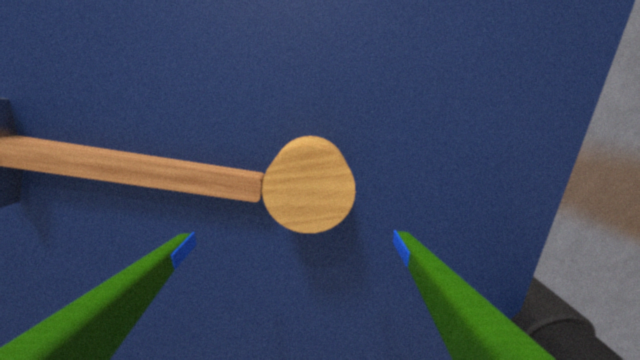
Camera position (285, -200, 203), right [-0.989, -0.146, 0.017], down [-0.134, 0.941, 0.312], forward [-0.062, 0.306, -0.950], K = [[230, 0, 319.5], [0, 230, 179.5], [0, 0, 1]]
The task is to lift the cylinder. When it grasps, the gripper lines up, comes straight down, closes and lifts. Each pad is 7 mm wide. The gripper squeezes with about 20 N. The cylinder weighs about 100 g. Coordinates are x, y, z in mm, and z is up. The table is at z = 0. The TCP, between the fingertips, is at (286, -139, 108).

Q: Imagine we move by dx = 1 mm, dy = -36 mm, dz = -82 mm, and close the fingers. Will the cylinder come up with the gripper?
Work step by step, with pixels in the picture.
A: Open fingertips: (247, 137) and (369, 136)
Their height above the table: 26 mm
Way in: clear.
The fingers overlap it by 25 mm from their tips.
They meet a corner or a slope.
That's too steep for friction to hold.
Answer: No

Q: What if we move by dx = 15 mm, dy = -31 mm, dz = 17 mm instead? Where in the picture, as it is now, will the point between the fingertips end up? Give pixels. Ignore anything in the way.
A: (260, 184)

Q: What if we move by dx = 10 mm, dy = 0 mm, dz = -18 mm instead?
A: (278, 216)

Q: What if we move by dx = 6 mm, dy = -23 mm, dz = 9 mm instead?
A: (284, 199)

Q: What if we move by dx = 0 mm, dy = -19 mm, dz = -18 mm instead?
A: (302, 187)
